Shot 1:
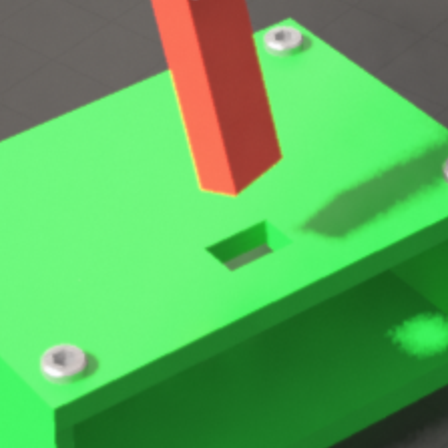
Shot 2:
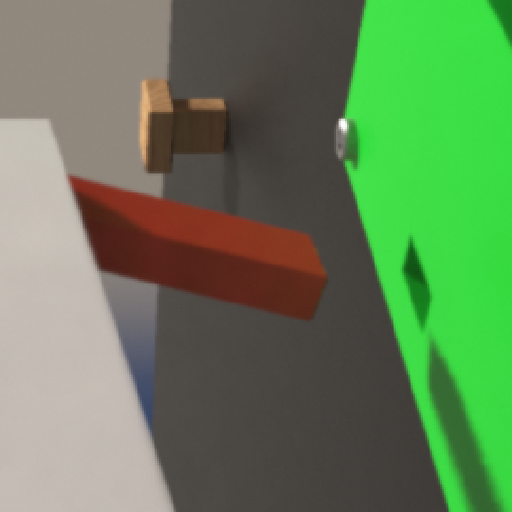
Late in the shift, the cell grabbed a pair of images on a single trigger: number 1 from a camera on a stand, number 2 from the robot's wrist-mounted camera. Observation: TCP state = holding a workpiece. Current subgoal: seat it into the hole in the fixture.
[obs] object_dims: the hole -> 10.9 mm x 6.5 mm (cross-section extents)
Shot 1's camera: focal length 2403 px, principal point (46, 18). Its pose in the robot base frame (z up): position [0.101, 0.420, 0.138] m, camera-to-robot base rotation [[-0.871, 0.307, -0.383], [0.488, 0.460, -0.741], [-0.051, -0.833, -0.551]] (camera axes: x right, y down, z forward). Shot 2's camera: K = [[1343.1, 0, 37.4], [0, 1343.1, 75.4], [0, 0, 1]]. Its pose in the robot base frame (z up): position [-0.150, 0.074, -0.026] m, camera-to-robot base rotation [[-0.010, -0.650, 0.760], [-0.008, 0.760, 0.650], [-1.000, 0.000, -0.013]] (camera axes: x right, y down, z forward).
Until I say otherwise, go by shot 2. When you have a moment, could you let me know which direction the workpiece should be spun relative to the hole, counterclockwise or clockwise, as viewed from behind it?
Clockwise
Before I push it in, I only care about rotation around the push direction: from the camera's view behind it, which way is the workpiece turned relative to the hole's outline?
Counterclockwise
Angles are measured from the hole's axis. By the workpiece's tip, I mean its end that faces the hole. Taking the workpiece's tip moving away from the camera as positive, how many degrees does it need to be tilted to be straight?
-7.9°
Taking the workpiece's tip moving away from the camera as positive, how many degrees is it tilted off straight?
7.9°
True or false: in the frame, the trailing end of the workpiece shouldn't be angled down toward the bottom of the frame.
False
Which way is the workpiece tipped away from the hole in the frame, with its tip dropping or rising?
dropping
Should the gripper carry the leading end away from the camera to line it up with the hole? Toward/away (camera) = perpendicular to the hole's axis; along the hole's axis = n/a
No
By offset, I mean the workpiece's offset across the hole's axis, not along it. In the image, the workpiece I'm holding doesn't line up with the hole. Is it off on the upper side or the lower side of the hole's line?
upper
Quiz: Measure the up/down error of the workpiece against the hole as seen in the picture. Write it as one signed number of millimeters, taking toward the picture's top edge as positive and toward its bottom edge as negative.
+0.7 mm
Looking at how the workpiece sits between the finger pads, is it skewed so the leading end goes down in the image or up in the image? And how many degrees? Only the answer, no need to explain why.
Down, 15.4°
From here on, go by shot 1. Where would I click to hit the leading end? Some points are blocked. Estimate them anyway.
(243, 176)
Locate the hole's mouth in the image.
(248, 245)
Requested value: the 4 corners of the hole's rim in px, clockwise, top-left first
(203, 248), (265, 219), (294, 242), (231, 272)
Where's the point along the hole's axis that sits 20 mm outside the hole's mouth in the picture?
(248, 129)
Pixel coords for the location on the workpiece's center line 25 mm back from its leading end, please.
(202, 12)
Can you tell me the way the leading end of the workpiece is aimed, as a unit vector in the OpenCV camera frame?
[0.25, 0.89, 0.38]
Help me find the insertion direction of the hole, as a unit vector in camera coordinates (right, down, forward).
[0.05, 0.83, 0.55]
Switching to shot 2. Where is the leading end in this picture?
(312, 278)
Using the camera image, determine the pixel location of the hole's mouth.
(416, 283)
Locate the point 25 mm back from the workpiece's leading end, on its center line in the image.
(117, 230)
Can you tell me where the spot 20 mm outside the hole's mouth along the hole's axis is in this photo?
(252, 283)
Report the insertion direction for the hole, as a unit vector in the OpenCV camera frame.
[1.00, 0.00, 0.01]
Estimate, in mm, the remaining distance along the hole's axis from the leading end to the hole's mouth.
12.5 mm
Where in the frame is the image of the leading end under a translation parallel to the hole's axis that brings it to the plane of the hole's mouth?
(414, 277)
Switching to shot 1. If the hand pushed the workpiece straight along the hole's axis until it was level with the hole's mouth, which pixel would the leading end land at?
(243, 248)
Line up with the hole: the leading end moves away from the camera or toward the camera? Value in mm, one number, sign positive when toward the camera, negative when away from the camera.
-0.6
